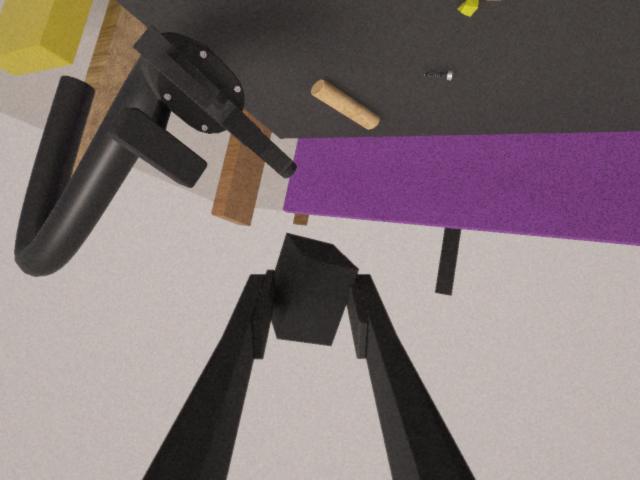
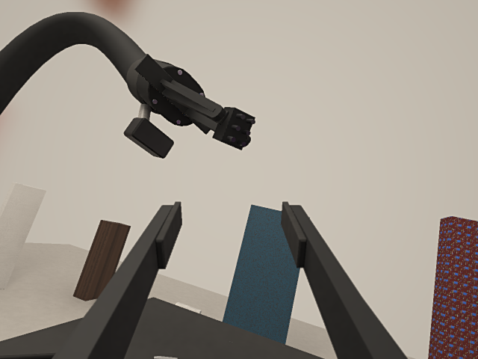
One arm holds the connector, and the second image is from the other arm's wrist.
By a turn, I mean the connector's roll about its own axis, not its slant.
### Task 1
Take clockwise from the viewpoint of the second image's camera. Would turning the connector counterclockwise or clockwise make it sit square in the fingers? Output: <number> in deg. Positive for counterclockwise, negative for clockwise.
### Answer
-18

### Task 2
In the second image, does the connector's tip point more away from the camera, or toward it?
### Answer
toward

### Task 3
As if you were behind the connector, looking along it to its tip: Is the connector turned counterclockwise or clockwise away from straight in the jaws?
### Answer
clockwise
